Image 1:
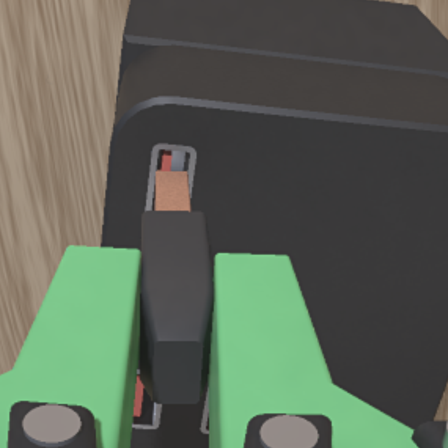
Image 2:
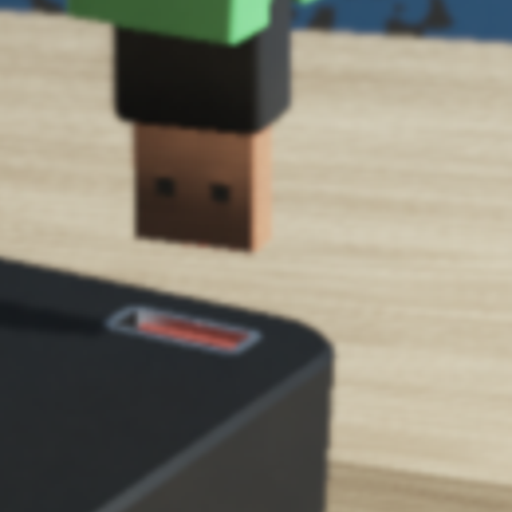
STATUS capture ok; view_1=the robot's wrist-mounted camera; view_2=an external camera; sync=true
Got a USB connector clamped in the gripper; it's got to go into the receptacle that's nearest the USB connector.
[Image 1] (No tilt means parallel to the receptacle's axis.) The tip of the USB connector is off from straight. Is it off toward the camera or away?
toward

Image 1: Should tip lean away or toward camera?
away

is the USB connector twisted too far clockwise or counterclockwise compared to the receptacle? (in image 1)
counterclockwise

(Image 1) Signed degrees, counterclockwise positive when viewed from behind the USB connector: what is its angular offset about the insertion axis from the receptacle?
+4

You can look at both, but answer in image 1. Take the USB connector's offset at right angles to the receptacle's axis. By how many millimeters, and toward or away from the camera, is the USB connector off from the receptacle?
1.7 mm toward the camera.

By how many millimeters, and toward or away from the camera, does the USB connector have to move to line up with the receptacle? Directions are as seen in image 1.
1.7 mm away from the camera.

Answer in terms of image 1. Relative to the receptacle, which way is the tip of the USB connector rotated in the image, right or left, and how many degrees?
Left, 2 degrees

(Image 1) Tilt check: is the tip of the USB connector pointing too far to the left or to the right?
left

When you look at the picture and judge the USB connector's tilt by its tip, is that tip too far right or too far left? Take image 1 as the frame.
The tip is too far left.
